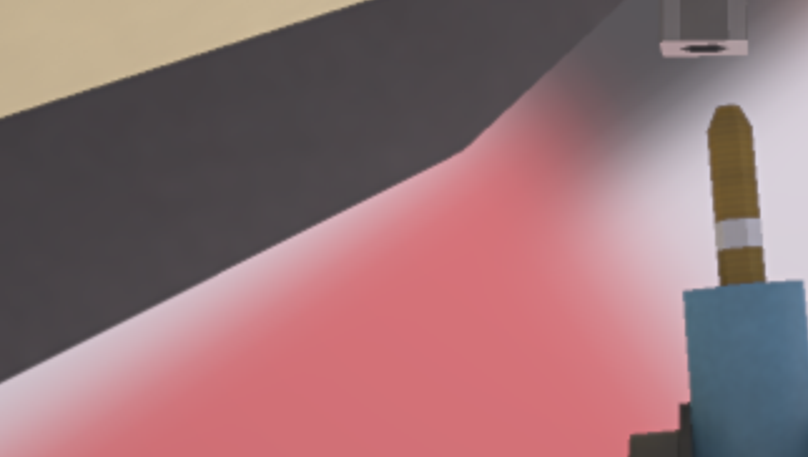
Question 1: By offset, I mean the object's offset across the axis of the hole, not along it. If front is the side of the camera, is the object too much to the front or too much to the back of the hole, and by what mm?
Too much to the front, 2 mm.

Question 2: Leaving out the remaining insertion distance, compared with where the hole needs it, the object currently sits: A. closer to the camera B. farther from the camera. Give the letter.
A

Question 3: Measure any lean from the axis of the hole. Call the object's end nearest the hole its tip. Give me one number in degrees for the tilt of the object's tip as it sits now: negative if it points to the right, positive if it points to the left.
+3.7°

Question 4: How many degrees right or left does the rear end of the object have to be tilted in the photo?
3.7° left.

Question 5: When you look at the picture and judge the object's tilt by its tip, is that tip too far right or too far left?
The tip is too far left.

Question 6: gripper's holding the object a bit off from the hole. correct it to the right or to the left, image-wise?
to the left

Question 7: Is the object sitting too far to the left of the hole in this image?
No

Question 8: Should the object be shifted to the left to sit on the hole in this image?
Yes
